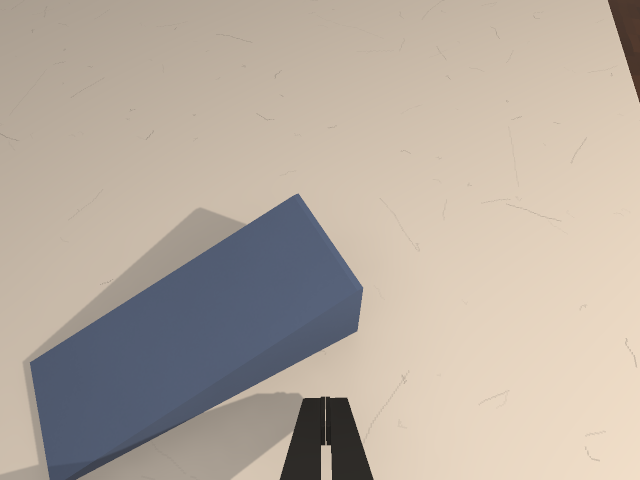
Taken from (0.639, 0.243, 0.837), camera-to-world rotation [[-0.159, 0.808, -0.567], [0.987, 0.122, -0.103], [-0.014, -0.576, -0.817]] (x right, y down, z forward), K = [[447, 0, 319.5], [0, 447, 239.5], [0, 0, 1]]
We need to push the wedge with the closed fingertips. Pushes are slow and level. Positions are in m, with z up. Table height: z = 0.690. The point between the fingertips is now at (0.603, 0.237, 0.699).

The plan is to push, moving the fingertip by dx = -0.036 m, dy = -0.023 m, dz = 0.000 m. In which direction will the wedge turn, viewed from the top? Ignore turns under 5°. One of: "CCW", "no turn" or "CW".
CCW

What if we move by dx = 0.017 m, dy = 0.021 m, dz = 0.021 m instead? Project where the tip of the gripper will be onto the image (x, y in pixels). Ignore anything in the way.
(401, 468)

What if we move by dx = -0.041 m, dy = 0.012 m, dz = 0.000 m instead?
(378, 291)

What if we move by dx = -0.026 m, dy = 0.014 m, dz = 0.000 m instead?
(378, 332)
